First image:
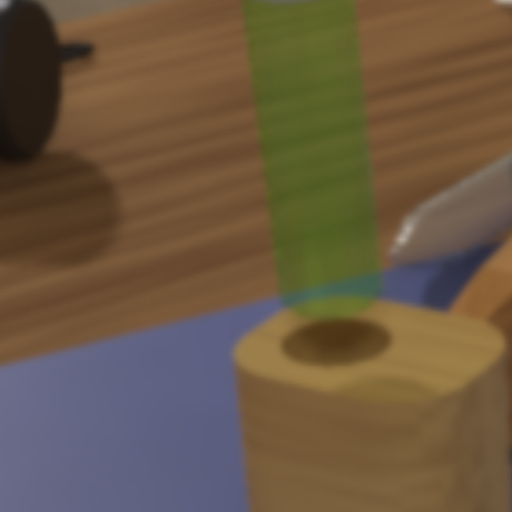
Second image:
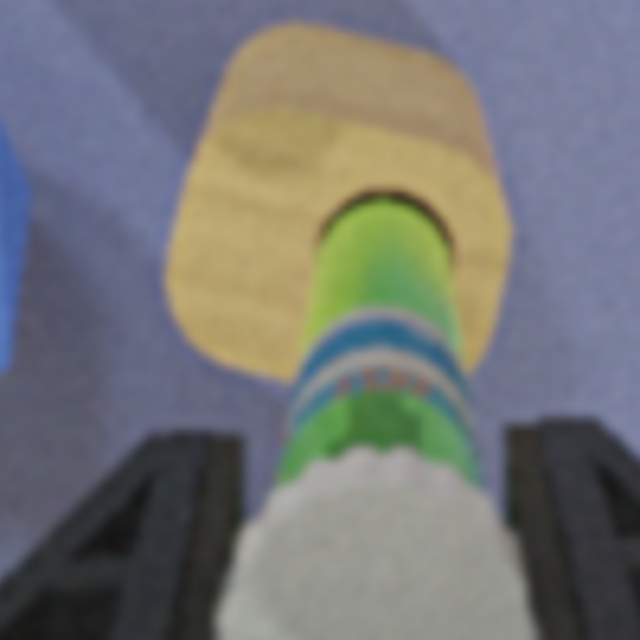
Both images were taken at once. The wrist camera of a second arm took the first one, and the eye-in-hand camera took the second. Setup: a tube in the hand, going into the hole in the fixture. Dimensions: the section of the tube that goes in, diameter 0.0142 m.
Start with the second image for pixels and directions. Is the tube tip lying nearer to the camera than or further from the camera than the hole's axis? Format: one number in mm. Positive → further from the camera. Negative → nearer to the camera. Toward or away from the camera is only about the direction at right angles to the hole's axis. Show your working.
The second image: leading end at (382, 271), hole at (385, 260)
The first image: leading end at (331, 296), hole at (336, 341)
Let g be the gap along the axis, d the offset away from the second image's camera, and s the offset to the right in the second image
s ≈ -0.3 mm
In the second image it looks 1.1 mm out along the axis: 0.3 g + 0.95 d = 1.1
In the first image it looks 6.4 mm out along the axis: 0.9 g + 0.4 d + 0.15 s = 6.4
Solving: g = 7.7 mm, d = -1.3 mm
Final answer: -1.3
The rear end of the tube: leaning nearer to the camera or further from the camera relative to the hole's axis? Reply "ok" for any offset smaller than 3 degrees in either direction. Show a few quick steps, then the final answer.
If it were straight, the tube would be seen about 18° from end-on
It's seen about 12° from end-on
Its rear end leans 18 - 12 = 6° nearer to the camera, so its leading end points further from the camera
Final answer: Nearer
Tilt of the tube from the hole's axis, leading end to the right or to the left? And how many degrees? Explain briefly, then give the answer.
Leading end at (382, 271)
50 mm back along its center line: (380, 411)
If it were straight, that would be at (386, 481)
The difference has a component of 4.5 px to the left
At about 12.69 px/mm, that's 4.5 / 12.69 = 0.4 mm
Its rear end leans asin(0.4 / 50) = 0° that way
Final answer: 0 degrees
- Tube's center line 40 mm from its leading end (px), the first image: (301, 30)
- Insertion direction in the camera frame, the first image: [0.04, 0.92, 0.39]
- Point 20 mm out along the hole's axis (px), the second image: (386, 325)
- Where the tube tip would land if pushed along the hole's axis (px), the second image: (382, 248)
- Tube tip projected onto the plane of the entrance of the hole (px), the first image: (335, 346)
